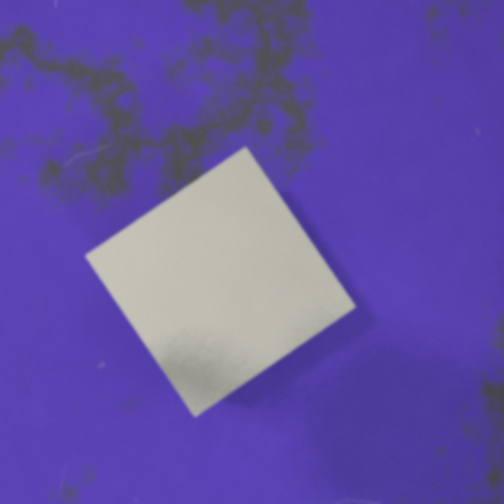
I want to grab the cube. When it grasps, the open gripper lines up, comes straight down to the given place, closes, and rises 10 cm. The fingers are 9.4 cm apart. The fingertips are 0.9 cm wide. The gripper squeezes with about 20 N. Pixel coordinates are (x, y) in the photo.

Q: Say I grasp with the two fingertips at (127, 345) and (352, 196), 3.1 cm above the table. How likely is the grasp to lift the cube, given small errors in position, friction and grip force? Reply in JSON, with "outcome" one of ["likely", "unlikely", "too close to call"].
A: {"outcome": "likely"}
